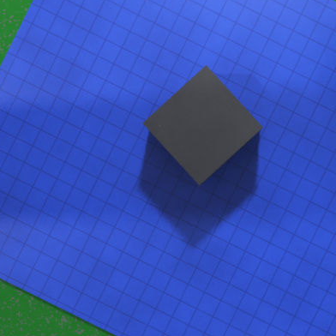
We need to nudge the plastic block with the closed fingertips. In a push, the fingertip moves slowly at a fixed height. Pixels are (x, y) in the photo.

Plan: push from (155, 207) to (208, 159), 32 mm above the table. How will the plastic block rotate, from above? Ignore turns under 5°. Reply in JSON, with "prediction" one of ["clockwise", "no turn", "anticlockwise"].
{"prediction": "anticlockwise"}
